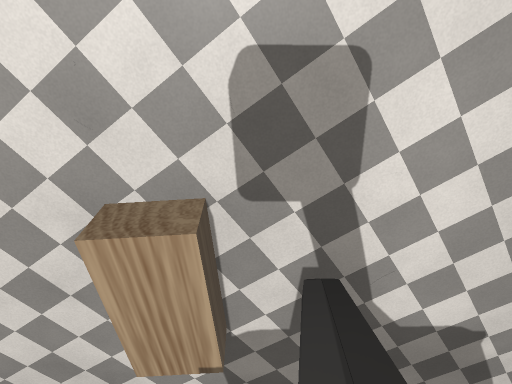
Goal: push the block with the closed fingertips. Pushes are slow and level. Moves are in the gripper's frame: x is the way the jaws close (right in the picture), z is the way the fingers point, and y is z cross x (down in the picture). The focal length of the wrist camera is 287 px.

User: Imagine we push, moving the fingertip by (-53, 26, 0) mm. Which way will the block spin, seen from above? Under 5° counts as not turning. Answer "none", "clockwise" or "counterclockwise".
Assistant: clockwise

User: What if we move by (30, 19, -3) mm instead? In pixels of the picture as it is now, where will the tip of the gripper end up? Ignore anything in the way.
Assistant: (390, 325)

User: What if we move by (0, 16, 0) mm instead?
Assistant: (314, 315)

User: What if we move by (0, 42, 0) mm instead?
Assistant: (309, 355)
